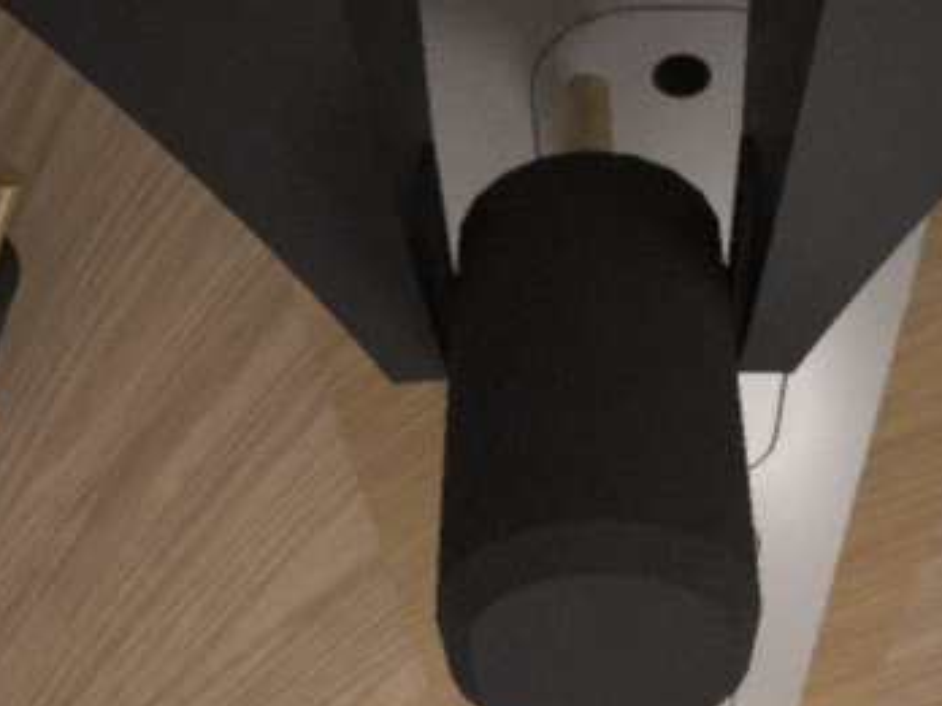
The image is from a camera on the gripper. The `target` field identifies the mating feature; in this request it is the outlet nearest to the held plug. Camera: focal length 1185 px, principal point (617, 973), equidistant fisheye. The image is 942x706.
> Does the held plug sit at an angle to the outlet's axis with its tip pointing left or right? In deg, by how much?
0 degrees

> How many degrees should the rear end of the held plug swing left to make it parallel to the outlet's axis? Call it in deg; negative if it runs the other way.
0

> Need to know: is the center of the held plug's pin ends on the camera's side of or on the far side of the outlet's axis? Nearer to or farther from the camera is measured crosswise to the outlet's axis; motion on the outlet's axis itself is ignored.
Camera's side

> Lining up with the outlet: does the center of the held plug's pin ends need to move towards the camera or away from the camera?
Away

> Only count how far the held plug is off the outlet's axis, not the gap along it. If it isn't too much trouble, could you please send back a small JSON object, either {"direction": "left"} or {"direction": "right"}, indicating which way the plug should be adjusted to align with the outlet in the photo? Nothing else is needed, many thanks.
{"direction": "right"}

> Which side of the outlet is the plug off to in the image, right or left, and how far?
Left, 9.2 mm

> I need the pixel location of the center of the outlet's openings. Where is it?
(679, 148)

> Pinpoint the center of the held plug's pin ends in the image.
(588, 163)

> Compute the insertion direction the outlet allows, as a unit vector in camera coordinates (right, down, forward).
[-0.03, -0.97, 0.23]

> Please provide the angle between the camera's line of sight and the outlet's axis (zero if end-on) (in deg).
37 degrees

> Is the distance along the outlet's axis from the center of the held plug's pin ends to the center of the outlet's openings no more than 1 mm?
No

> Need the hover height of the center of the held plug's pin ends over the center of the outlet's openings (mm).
4.3 mm

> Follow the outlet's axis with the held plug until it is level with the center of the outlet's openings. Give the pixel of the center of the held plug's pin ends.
(587, 138)

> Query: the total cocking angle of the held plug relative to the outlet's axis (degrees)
0 degrees
